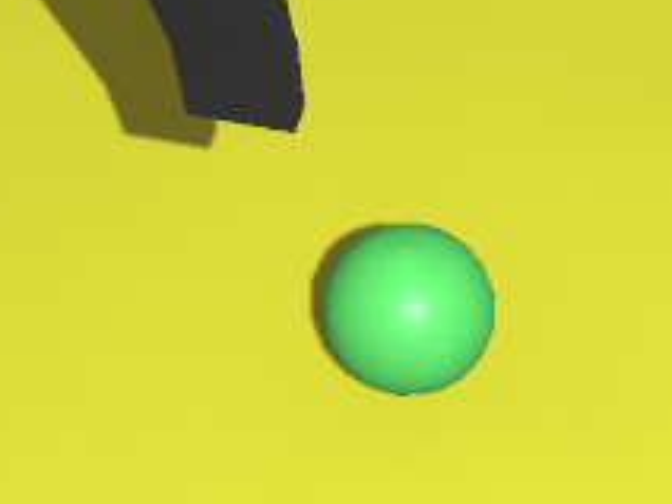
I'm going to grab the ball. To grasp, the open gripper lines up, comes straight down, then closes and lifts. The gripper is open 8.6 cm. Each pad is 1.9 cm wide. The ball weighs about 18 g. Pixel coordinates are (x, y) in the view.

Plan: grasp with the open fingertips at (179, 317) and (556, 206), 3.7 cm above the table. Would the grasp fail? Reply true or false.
true
